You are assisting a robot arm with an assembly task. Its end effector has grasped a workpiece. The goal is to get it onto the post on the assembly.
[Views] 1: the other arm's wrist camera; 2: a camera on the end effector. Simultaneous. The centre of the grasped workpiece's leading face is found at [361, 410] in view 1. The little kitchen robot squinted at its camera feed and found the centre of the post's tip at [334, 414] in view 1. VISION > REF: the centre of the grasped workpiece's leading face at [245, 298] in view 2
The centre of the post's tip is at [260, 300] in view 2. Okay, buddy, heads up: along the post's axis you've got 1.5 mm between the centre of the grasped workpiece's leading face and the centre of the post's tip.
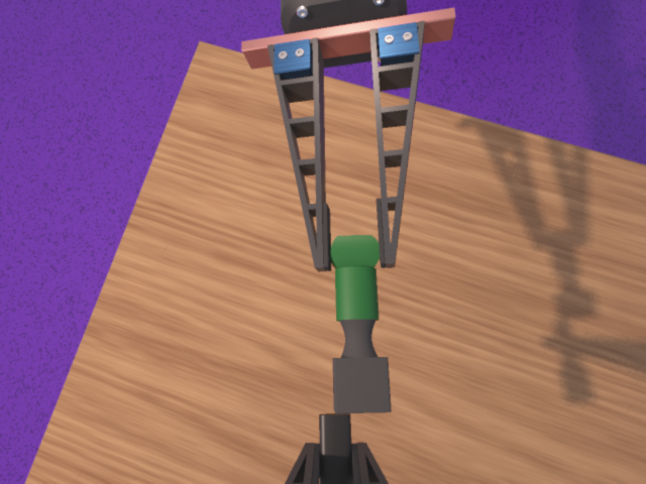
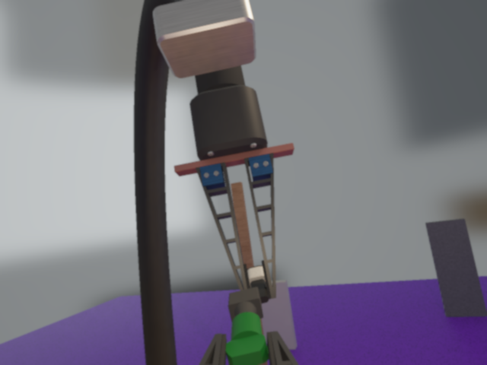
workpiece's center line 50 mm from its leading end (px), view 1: [355, 276]
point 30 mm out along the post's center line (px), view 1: [332, 332]
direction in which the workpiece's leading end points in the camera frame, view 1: [0.02, 0.96, -0.29]
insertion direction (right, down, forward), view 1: [0.02, 0.96, -0.29]
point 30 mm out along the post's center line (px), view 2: [263, 322]
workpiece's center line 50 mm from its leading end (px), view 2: [246, 340]
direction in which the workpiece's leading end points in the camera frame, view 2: [-0.01, -0.02, 1.00]
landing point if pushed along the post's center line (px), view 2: [245, 297]
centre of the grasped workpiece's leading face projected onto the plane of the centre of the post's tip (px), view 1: [361, 415]

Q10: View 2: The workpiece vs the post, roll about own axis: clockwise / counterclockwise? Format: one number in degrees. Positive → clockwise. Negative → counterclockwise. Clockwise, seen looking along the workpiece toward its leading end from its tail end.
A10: -0.1

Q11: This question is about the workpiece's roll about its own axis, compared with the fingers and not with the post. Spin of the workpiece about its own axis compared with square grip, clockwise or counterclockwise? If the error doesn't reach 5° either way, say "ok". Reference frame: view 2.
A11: counterclockwise

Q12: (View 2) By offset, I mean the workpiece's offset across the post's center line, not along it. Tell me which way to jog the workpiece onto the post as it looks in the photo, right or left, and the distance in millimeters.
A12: Right, 10.2 millimeters

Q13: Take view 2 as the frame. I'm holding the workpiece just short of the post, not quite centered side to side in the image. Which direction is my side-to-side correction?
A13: Rightward.

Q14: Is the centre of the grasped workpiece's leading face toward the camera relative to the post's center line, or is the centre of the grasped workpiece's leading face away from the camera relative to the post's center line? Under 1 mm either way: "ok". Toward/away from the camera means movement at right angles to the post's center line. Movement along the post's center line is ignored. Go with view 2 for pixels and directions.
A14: toward

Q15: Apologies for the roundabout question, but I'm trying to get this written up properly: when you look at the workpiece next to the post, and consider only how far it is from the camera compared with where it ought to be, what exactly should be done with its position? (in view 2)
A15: Move it farther from the camera

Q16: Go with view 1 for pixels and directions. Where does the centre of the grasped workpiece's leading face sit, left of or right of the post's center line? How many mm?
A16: right, 9.9 mm

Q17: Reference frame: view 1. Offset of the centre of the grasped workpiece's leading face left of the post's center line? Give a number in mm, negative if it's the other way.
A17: -9.9
